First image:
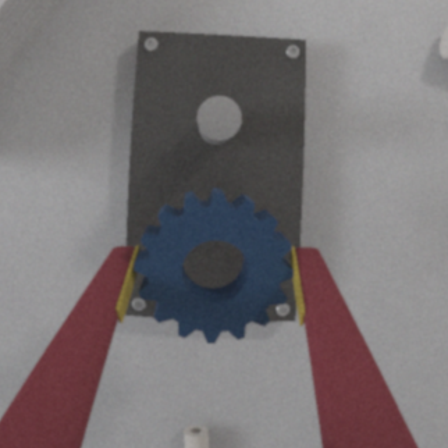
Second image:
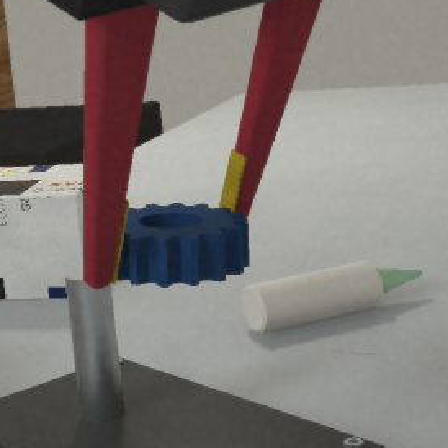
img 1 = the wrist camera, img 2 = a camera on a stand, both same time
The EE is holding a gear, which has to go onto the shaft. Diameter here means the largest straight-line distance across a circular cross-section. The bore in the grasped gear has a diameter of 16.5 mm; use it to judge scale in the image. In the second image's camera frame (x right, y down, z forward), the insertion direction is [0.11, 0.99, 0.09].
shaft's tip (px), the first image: [219, 118]
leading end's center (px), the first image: [212, 259]
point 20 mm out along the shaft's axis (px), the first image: [221, 110]
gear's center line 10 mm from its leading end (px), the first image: [214, 269]
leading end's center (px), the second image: [172, 265]
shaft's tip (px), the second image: [87, 273]
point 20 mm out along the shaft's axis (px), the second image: [79, 205]
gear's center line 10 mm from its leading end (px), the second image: [170, 227]
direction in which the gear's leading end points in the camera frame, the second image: [0.05, 0.99, 0.11]
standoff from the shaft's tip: 0.0084 m
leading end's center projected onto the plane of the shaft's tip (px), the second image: [175, 296]
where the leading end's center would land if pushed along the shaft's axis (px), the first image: [212, 253]
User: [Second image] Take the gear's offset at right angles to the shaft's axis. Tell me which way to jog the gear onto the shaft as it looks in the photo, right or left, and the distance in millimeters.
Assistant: Left, 23.3 millimeters
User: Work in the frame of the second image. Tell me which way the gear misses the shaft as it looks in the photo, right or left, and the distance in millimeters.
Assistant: Right, 23.3 millimeters
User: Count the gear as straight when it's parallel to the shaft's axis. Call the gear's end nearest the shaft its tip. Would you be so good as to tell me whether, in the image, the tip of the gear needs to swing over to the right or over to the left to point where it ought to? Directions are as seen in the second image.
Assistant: It needs to swing 4° over to the right.
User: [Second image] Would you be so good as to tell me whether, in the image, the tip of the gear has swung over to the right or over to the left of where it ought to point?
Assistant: It has swung 4° over to the left.
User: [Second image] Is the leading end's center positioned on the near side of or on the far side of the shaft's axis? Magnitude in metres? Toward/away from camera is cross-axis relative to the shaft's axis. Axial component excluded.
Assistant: 0.0320 m to the near side
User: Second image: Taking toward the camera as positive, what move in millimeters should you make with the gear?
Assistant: -32.0 mm
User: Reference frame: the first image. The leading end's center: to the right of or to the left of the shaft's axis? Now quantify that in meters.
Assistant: 0.0020 m left
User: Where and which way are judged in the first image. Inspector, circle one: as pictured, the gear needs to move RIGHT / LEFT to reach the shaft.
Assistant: Right
